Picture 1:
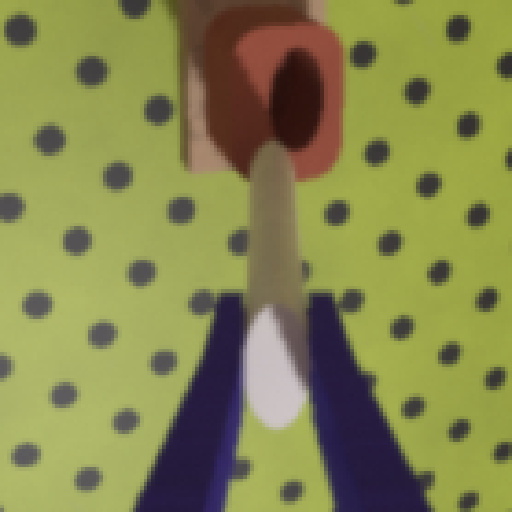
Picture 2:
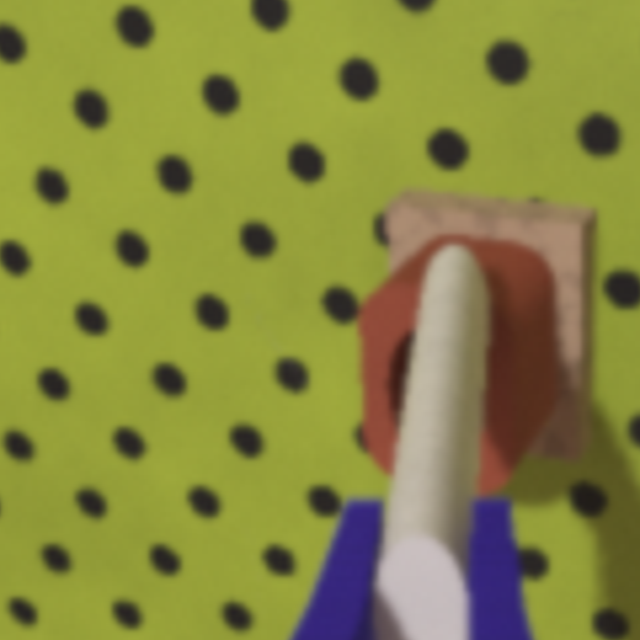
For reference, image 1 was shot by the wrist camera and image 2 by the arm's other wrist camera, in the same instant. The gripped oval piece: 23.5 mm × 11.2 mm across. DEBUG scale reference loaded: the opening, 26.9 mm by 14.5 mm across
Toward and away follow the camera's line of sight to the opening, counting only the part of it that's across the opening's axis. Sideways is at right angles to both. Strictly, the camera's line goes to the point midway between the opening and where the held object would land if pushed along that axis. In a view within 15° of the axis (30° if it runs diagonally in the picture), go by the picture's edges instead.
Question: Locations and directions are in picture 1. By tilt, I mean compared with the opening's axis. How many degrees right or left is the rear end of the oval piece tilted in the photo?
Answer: 18° left.

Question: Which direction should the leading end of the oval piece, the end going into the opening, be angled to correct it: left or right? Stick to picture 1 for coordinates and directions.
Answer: left

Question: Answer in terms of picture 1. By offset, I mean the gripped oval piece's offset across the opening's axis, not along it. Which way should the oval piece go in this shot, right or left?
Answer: It should go right.

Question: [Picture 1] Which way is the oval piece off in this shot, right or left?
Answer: It's off to the left.

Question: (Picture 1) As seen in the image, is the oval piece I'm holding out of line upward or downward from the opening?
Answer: downward
